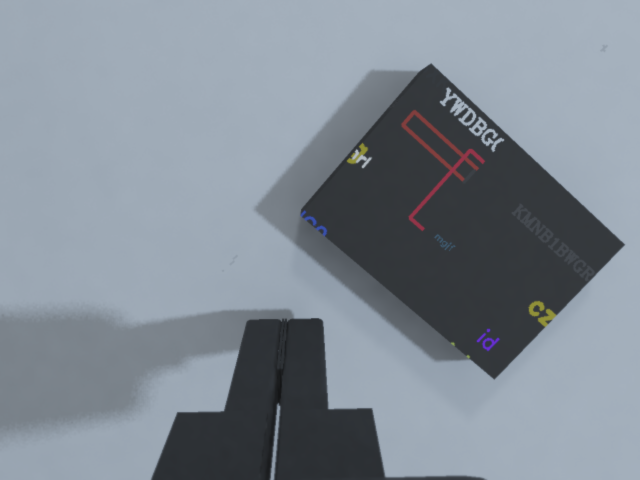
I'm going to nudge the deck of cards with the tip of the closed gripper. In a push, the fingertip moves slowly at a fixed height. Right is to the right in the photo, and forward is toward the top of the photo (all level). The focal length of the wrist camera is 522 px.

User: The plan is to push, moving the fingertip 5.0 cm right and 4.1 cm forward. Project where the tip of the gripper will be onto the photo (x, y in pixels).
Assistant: (427, 221)

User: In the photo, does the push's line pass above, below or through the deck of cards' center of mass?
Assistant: Above it

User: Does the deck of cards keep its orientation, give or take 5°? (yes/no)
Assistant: no
